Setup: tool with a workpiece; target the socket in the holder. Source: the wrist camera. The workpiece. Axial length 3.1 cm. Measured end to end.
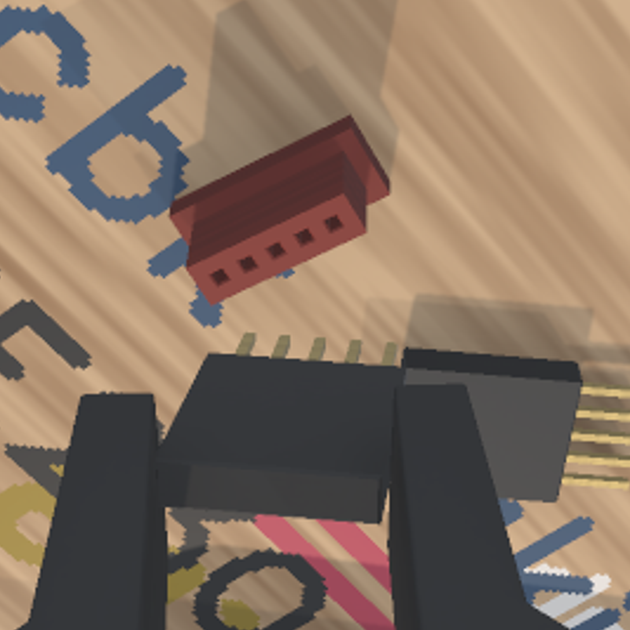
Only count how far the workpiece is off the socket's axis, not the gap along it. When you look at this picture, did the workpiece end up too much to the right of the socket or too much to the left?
right

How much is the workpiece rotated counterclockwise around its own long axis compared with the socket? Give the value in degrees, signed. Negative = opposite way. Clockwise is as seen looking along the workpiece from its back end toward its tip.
-29

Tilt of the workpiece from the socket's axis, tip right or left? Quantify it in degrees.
right, 8°

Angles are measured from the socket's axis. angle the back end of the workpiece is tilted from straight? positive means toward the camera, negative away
+10°

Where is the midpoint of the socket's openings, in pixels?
[275, 250]

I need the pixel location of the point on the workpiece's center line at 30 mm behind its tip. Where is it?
[268, 488]

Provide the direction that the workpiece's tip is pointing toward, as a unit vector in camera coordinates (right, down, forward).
[0.11, -0.36, 0.93]

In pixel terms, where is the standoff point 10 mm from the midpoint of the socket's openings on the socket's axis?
[272, 300]

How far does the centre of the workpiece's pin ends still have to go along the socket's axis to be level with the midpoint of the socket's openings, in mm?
17.8 mm

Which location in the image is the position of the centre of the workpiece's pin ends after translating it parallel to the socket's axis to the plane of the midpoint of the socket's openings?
[322, 250]
